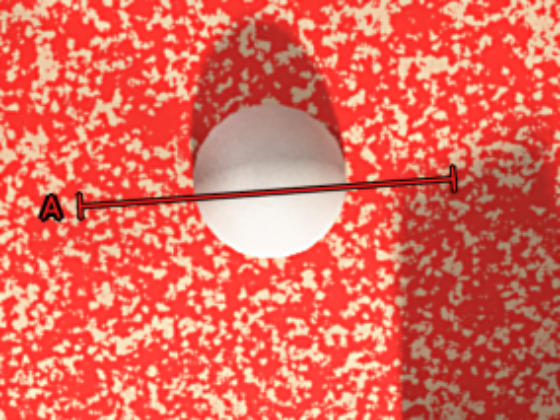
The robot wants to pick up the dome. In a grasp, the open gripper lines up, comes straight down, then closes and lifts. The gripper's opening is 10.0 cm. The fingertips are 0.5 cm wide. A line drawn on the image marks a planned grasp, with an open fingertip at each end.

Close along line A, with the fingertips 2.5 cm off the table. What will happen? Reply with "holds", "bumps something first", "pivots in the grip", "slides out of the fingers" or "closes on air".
closes on air
